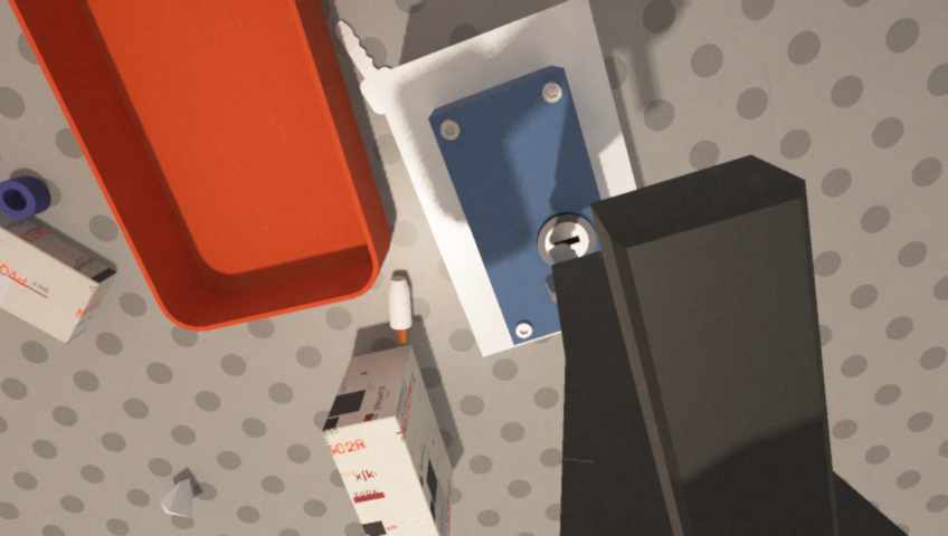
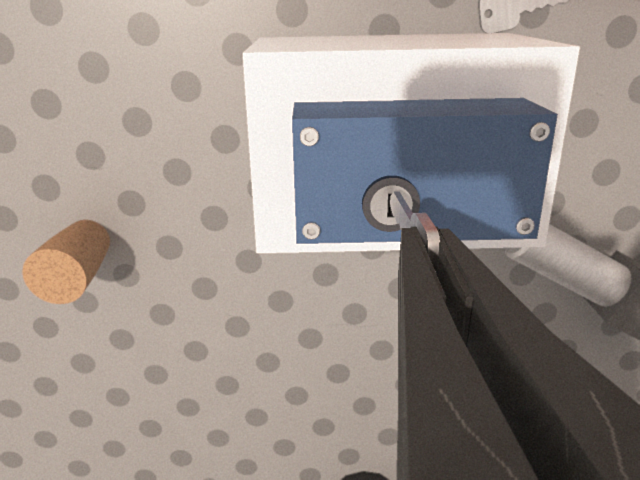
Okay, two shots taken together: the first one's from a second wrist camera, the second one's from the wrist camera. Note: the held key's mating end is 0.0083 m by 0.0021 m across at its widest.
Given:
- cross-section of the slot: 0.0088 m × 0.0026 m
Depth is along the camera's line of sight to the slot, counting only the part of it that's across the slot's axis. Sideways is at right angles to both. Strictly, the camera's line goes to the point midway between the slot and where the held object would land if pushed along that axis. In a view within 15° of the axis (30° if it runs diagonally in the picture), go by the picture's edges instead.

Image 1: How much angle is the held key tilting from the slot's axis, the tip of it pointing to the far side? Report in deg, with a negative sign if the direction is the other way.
4
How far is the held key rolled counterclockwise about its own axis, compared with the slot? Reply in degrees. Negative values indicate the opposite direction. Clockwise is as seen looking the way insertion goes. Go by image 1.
-2
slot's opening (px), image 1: (566, 242)
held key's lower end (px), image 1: (559, 247)
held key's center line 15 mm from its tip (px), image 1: (567, 259)
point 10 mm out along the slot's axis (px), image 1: (571, 252)
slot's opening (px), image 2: (391, 205)
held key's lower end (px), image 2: (393, 199)
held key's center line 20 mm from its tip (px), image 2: (408, 225)
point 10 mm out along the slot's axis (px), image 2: (395, 216)
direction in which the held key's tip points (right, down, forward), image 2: [-0.10, -0.46, 0.88]
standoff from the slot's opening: 2.7 mm
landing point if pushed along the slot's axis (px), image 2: (392, 197)
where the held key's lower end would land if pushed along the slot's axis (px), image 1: (558, 245)
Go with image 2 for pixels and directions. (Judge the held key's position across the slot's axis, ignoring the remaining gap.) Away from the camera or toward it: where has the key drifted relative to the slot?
Toward it
